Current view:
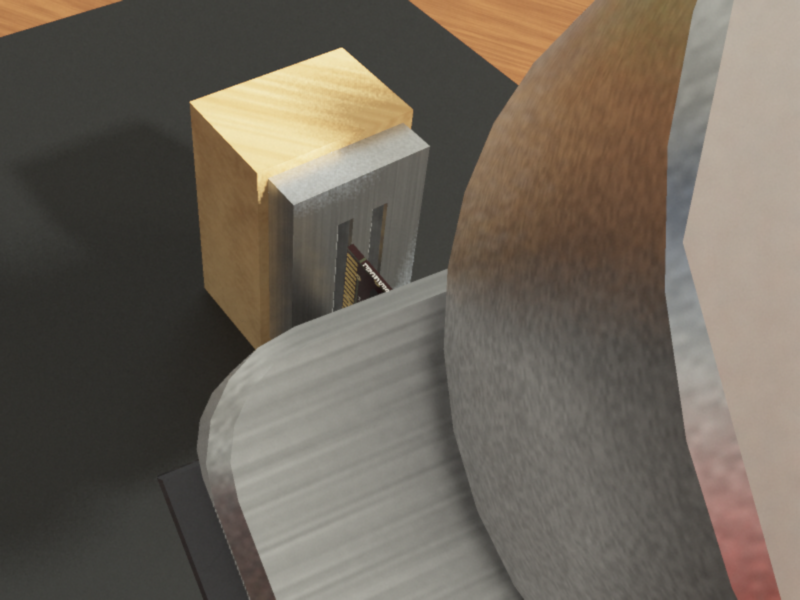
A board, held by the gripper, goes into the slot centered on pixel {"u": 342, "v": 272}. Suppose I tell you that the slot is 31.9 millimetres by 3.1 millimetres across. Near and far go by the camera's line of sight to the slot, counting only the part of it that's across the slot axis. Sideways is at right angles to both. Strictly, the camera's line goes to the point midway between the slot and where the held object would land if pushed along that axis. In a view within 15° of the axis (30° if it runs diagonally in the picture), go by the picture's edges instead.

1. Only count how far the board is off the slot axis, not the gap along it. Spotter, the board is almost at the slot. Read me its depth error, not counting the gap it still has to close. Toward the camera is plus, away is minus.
+4.2 mm

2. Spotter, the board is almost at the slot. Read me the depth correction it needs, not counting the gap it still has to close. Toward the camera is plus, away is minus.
-4.2 mm

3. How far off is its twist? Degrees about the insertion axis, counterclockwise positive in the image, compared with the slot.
+8

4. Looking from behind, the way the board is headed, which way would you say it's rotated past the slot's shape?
Counterclockwise.

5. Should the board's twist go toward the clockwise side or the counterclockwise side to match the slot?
clockwise

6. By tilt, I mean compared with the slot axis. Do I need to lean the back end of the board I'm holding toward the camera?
Yes.
